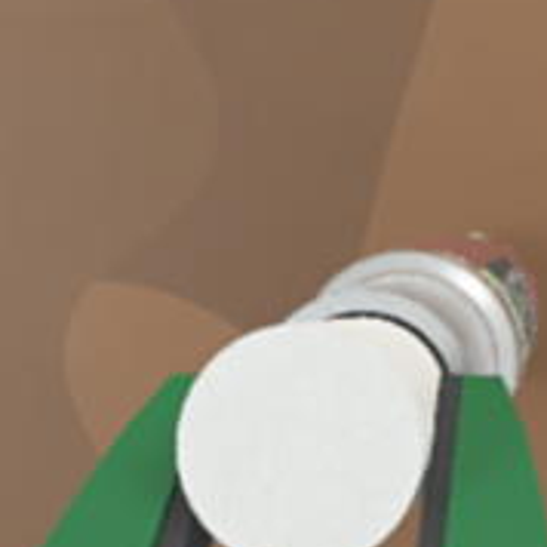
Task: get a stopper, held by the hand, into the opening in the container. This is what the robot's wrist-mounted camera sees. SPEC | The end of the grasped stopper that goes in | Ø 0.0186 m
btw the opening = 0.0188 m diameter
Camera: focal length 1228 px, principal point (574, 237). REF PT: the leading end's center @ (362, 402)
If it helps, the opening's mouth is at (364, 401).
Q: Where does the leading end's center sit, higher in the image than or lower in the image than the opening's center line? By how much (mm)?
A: 0 mm
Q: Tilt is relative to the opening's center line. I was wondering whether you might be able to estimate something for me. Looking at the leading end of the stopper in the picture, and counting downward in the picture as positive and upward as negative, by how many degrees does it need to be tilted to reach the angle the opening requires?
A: -2°
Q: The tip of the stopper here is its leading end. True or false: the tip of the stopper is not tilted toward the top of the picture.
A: True
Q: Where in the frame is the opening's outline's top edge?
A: (363, 310)
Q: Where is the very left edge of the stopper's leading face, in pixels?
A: (279, 402)
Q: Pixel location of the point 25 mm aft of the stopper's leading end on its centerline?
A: (305, 443)
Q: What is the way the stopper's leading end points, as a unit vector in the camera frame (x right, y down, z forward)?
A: [0.01, 0.00, 1.00]
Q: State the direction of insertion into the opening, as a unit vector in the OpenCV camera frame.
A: [0.00, -0.03, 1.00]
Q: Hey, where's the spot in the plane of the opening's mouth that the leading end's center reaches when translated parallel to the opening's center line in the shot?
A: (363, 401)
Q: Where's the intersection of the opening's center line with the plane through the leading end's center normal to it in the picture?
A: (363, 402)
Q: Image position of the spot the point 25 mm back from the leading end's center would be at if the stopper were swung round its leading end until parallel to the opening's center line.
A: (308, 451)
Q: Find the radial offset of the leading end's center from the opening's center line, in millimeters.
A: 0 mm
